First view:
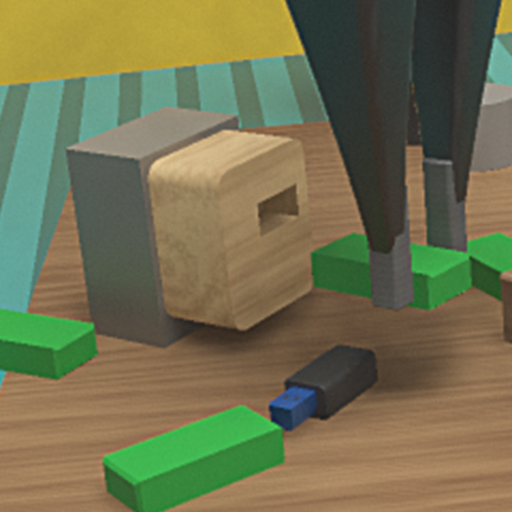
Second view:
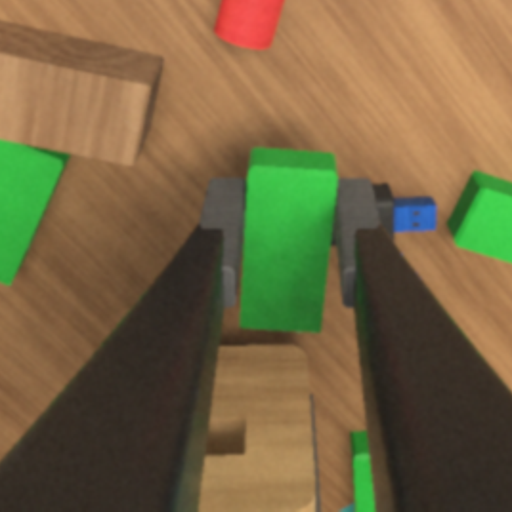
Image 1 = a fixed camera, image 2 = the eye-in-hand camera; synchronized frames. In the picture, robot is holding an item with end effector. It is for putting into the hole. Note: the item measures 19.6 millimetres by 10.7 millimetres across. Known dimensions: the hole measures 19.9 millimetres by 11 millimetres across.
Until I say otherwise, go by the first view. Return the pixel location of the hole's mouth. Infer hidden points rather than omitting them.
x=278, y=210
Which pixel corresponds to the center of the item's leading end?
x=330, y=258
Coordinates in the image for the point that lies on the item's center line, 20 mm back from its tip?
x=384, y=269
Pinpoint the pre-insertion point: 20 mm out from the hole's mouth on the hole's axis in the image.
x=330, y=218
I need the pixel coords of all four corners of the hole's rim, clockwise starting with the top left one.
x=257, y=203, x=295, y=183, x=299, y=216, x=260, y=237
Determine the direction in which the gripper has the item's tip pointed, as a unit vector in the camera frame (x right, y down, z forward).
[-0.81, -0.13, 0.57]
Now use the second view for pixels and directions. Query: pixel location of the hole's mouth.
x=207, y=436
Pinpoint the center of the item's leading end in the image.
x=280, y=317
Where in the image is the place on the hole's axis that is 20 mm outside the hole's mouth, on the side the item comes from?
x=203, y=374
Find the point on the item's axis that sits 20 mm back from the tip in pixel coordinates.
x=285, y=249
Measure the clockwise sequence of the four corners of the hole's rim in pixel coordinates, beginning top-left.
x=171, y=419, x=246, y=417, x=244, y=454, x=164, y=456
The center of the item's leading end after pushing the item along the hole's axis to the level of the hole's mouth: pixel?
x=281, y=420
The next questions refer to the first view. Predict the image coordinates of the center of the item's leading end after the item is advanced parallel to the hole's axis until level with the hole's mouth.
x=241, y=243
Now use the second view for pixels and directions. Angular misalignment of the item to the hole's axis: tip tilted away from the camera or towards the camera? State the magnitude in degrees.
1 deg away
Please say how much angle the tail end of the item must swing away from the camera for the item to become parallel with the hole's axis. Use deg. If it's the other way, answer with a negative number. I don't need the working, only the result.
1
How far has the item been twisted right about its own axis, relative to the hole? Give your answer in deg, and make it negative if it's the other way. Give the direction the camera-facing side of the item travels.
-2
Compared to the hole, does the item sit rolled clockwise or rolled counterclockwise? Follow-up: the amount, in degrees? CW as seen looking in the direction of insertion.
2 deg clockwise
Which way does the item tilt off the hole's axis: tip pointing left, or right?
left
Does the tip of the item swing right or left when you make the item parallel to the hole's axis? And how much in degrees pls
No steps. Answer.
4 deg right
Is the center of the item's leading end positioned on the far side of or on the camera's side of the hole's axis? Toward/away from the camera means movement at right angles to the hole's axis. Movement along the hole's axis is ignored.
far side
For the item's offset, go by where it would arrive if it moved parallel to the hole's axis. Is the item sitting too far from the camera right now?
Yes
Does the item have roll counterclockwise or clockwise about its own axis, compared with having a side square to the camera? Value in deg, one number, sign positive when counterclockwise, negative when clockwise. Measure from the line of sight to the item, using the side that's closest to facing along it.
2
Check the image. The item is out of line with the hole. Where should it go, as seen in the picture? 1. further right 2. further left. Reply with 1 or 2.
2
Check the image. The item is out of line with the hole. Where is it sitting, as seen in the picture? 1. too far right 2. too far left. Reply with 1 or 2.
1
